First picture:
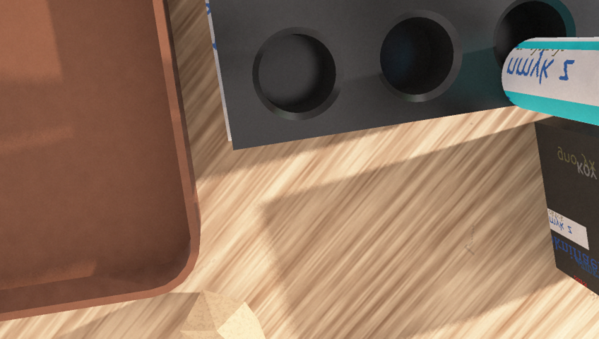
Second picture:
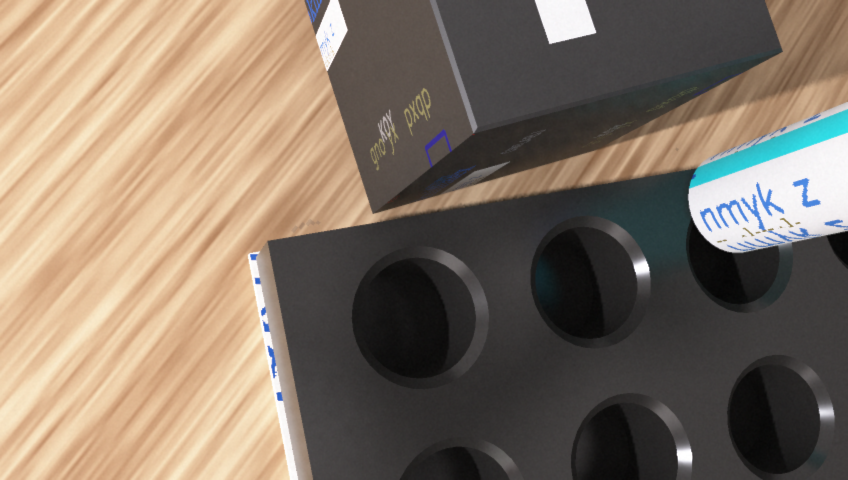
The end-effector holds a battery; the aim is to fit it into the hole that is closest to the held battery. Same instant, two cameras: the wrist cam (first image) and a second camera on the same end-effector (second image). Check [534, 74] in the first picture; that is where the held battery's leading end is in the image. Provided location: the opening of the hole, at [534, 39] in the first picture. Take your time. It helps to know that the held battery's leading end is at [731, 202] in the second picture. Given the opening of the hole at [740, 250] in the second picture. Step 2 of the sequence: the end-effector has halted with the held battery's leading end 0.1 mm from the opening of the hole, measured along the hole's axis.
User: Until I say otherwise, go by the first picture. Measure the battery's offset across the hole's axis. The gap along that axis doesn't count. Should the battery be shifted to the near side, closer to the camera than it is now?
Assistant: Yes
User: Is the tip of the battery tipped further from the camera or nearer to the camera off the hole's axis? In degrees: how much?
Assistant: 0°
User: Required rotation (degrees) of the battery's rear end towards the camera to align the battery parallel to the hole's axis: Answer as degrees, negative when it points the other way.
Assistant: 0
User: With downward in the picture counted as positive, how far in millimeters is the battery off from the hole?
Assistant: +9.9 mm
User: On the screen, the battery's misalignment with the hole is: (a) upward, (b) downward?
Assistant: (b) downward
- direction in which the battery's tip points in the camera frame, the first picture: [-0.14, -0.21, 0.97]
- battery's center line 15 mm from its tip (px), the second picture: [781, 187]
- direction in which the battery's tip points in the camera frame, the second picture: [-0.28, 0.15, 0.95]
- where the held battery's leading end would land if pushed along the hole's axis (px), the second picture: [731, 202]
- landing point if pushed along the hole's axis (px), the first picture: [534, 74]
